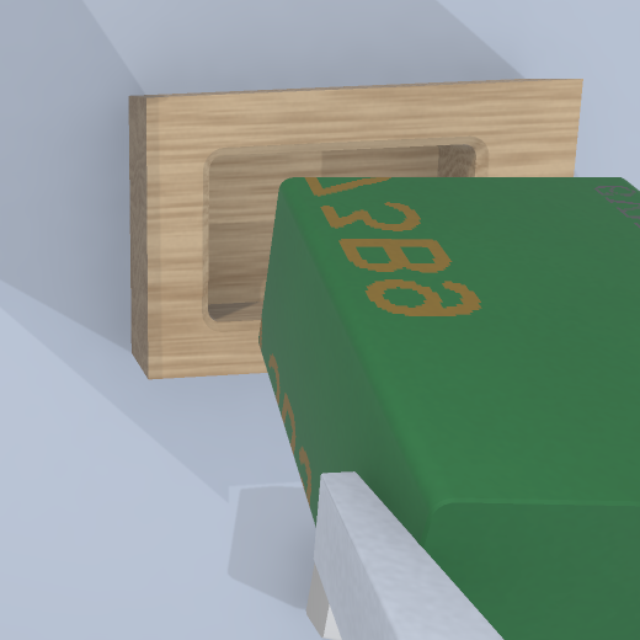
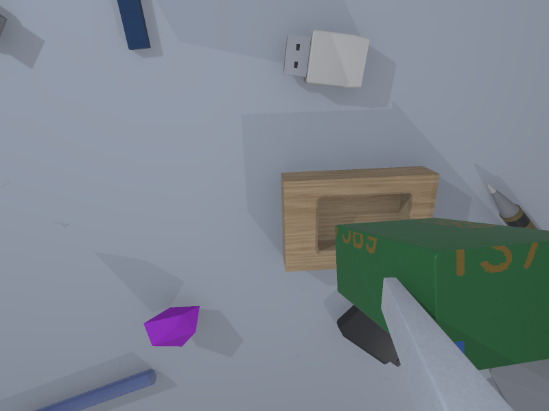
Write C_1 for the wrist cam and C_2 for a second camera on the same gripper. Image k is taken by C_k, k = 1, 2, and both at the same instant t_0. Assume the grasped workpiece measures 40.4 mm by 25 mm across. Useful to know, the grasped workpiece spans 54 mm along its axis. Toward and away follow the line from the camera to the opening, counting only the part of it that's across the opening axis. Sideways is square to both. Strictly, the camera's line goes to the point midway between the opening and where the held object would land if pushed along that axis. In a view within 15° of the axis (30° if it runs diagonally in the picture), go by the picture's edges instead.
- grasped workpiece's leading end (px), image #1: [431, 268]
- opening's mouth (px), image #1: [344, 235]
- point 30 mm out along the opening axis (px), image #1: [445, 277]
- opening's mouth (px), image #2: [364, 224]
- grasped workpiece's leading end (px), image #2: [388, 254]
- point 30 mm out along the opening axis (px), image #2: [392, 257]
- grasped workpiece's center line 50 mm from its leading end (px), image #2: [507, 297]
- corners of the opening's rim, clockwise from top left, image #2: [319, 198], [414, 193], [407, 247], [318, 252]
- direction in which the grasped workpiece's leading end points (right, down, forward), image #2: [-0.17, -0.06, 0.98]
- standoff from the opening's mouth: 27 mm
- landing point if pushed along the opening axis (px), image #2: [364, 225]
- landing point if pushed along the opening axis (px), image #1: [344, 232]

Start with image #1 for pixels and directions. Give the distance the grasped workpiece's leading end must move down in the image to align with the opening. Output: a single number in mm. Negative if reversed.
0

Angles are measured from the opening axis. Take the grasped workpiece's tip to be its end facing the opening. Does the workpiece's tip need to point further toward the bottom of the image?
Yes

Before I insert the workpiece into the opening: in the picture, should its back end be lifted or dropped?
Lifted

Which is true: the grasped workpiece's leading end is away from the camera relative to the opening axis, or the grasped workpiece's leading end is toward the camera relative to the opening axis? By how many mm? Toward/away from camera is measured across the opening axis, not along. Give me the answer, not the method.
0 mm

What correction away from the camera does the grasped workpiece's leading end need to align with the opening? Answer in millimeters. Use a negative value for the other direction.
0

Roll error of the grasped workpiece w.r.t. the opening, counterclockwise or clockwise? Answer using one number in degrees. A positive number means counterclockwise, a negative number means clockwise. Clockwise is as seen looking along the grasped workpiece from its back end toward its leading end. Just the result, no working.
-1
